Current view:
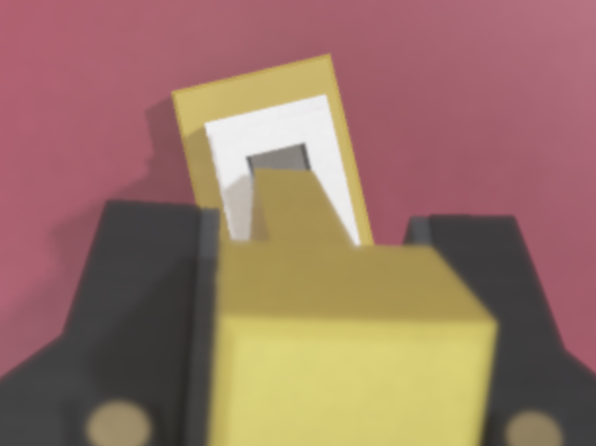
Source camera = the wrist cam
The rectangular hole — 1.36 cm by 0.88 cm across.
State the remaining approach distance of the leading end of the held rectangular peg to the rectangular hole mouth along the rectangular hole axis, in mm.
Hard to tell from nearly end-on: probably 0 to 9 mm. A side view would help.

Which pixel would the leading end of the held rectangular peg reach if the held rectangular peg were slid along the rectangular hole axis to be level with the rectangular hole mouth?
[281, 214]

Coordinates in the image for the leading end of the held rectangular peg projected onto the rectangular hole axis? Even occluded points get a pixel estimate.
[286, 196]

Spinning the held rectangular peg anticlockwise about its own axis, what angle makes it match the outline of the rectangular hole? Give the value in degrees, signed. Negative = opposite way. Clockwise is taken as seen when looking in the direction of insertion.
16

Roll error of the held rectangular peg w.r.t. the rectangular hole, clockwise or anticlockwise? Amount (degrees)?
Clockwise, 16 deg

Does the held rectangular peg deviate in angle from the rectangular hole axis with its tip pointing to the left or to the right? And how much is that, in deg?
Left, 3 deg

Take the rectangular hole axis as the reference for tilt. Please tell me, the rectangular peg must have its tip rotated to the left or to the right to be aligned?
To the right.

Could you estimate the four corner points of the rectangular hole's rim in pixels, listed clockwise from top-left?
[245, 156], [305, 141], [326, 234], [266, 249]

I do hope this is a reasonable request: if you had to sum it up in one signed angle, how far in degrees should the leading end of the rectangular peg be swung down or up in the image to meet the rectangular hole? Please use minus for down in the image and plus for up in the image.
-8°

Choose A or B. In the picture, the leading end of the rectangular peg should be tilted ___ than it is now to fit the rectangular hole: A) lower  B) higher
A

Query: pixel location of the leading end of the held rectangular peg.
[281, 215]

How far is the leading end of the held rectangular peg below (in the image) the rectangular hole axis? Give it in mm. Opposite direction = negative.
2.7

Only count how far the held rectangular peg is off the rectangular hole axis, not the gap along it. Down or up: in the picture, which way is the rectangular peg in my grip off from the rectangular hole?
down

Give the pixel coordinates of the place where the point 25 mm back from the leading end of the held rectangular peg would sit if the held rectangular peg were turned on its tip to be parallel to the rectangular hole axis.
[284, 236]

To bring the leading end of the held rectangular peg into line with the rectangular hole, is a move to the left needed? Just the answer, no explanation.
No
